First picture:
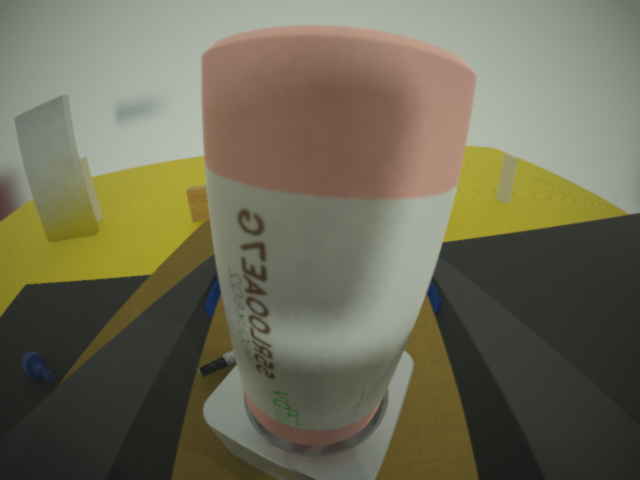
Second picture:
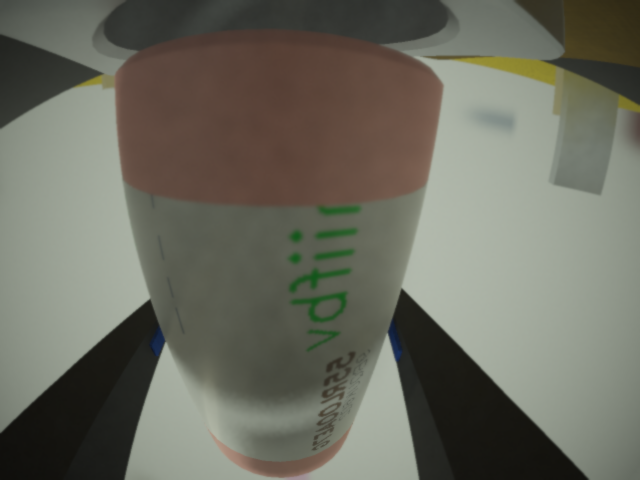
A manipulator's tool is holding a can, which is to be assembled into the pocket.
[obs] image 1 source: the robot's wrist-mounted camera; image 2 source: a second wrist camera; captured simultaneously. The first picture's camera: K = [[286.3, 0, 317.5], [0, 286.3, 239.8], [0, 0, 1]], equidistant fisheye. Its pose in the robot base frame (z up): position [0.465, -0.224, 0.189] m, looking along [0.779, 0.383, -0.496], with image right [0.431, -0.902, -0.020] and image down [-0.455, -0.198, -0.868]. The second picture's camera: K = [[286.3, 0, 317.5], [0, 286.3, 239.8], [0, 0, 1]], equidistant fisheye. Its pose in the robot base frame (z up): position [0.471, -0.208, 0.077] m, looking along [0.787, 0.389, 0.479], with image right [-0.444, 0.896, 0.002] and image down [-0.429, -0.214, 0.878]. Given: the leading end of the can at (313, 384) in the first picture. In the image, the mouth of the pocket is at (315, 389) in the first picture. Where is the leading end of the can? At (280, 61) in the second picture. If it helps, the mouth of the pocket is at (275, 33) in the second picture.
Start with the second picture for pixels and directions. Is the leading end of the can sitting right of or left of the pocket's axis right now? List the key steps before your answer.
Leading end at (280, 61), pocket at (275, 33)
Gap along the axis ≈ 6.5 mm
Pushed straight in, it lands at (280, 32)
Its miss has a component of 4.3 px right
Scale that way ≈ 4.87 px/mm
Offset = 4.3 / 4.87 = 0.9 mm
Answer: right
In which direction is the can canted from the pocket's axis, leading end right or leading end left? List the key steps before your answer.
Leading end at (280, 61)
50 mm back along its center line: (274, 268)
If it were straight, that would be at (288, 268)
The difference has a component of 14.7 px left
At about 3.81 px/mm, that's 14.7 / 3.81 = 3.9 mm
Its tail end leans asin(3.9 / 50) = 4° that way, so its leading end points right
Answer: right
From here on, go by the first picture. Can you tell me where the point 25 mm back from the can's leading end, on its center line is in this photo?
(316, 353)
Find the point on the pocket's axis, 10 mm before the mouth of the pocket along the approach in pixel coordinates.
(315, 379)
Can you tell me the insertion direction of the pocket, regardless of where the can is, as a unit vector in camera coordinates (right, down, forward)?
[0.02, 0.87, 0.50]
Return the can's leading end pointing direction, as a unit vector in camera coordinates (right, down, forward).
[-0.06, 0.87, 0.50]
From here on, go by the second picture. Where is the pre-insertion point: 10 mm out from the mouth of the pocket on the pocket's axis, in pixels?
(276, 77)
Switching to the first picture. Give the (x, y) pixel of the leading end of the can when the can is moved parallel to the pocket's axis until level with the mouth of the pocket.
(313, 391)
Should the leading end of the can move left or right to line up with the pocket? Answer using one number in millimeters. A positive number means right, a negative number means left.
+1.1
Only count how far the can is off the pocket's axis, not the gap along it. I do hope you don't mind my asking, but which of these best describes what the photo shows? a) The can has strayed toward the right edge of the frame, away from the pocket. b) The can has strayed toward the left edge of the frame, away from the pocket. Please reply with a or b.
b
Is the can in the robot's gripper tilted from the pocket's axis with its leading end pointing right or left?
left
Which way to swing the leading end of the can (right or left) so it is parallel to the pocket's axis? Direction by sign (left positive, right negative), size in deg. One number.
-4
